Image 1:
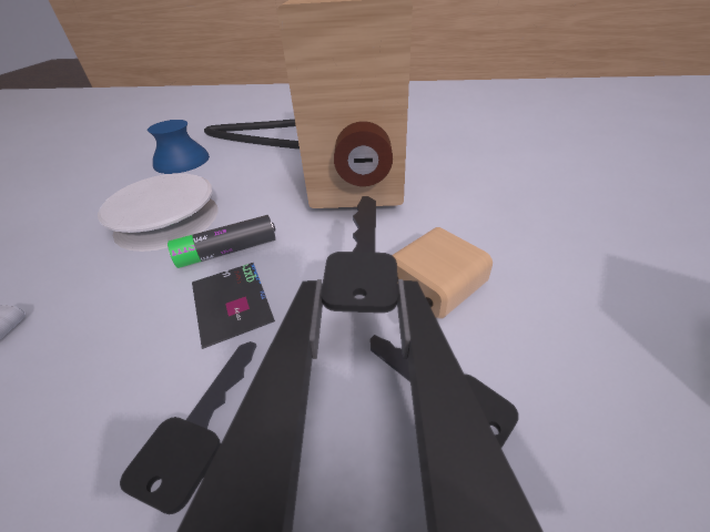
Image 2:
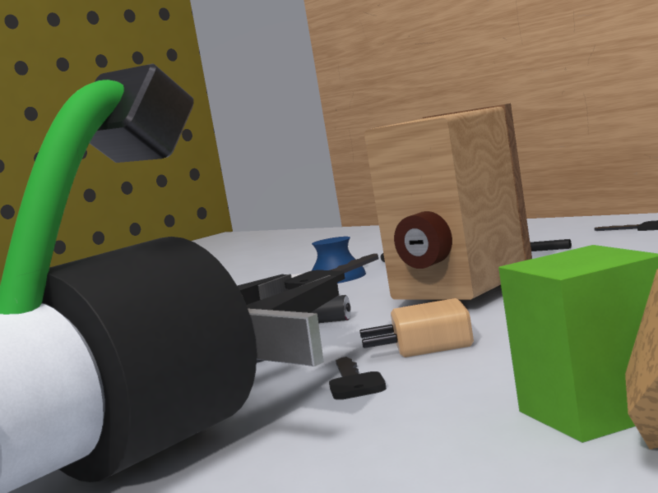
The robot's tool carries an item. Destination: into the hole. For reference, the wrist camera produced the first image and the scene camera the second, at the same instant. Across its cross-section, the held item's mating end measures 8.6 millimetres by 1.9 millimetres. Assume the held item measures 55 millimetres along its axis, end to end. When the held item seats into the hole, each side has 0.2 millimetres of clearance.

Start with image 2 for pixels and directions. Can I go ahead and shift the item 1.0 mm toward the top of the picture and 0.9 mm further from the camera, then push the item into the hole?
Not yet. That move goes the wrong way. Swing the item's back end 3° nearer to the camera, pivoting on its tip. Turn it 3° anticlockwise, as seen from its back end. Move the item 1.0 mm toward the bottom of the picture and 0.9 mm further from the camera. Then slide it straight in.
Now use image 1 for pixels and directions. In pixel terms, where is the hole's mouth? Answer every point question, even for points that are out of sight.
(363, 160)
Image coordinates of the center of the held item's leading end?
(365, 198)
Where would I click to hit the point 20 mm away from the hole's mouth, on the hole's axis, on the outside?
(363, 181)
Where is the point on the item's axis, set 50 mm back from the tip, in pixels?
(359, 294)
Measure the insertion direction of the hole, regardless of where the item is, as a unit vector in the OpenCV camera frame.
[0.00, -0.65, 0.76]
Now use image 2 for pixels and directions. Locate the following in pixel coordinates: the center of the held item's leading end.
(375, 255)
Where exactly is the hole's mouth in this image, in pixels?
(416, 242)
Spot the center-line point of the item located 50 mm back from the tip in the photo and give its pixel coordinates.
(306, 283)
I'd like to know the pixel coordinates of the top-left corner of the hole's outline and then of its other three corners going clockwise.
(408, 240), (423, 239), (423, 244), (409, 244)
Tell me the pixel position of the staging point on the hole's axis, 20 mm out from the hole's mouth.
(394, 250)
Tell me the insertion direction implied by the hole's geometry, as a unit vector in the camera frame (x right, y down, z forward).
[0.63, -0.21, 0.75]
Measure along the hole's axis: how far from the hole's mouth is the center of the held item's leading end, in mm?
36.2 mm
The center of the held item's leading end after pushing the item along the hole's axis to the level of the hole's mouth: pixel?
(416, 240)
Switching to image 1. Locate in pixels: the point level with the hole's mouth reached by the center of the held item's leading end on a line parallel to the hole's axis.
(364, 158)
